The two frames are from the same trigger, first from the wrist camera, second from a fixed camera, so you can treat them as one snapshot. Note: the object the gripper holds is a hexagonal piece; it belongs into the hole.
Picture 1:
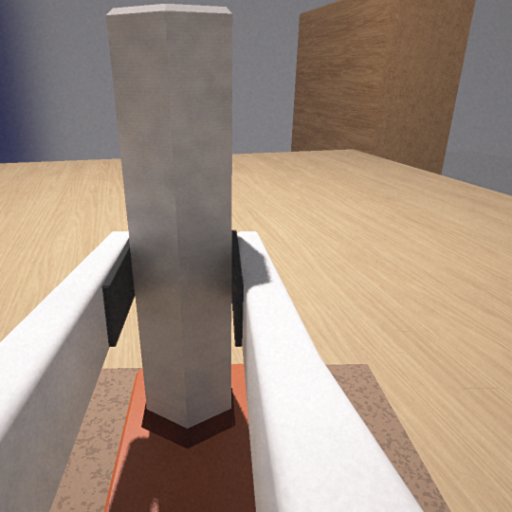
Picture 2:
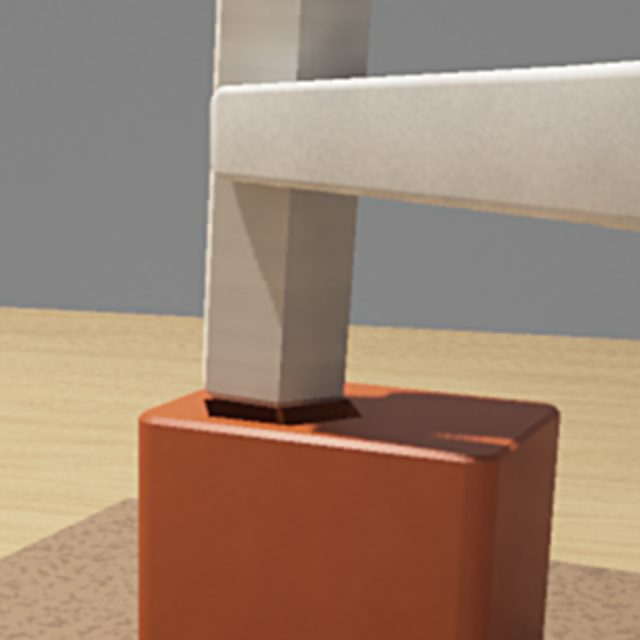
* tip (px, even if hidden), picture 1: (190,394)
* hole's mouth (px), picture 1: (189,406)
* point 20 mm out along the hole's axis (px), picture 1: (187,348)
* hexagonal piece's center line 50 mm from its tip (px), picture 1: (183,236)
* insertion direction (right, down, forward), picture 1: [0.00, 0.93, 0.36]
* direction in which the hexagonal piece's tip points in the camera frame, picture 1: [0.01, 0.92, 0.40]
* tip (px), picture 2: (271,390)
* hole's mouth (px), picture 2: (280,407)
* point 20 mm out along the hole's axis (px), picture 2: (283,290)
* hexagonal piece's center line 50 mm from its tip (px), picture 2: (287,88)
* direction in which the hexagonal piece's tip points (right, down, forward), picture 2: [-0.04, 0.96, 0.29]
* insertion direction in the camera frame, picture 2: [-0.01, 0.96, 0.26]
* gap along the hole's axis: 2.7 mm
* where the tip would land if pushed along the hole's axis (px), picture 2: (270,406)
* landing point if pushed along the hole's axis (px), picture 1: (190,401)
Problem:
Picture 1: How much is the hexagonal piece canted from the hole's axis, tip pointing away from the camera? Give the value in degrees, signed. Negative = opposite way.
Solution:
2
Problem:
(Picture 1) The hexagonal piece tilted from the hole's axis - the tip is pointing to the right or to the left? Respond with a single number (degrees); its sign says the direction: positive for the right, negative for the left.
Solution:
1
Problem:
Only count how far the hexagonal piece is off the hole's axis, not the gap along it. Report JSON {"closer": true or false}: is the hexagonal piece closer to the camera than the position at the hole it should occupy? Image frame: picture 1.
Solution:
{"closer": false}
